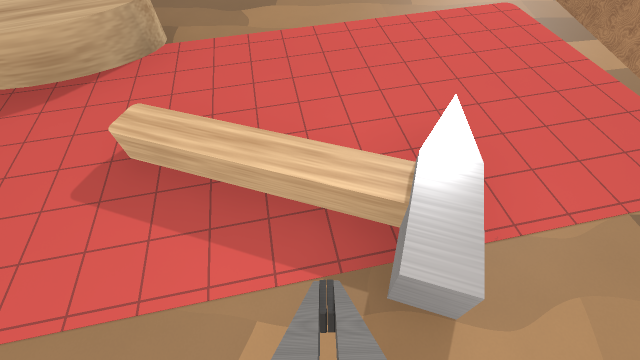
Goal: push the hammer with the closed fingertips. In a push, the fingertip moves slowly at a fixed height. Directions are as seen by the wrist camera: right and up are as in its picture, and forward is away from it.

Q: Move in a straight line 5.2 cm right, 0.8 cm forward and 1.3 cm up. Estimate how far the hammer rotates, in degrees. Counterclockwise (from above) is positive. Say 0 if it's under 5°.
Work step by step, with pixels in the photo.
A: The push goes from (326, 288) to (460, 246).
In the photo, it goes mostly right.
The center of mass is at (419, 199).
The push's line passes below the center of mass.
Pushing right, below the center of mass, turns it counterclockwise.
Answer: 30

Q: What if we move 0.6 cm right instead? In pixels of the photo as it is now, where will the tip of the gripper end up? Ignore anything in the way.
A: (342, 289)

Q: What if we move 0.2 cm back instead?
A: (326, 290)
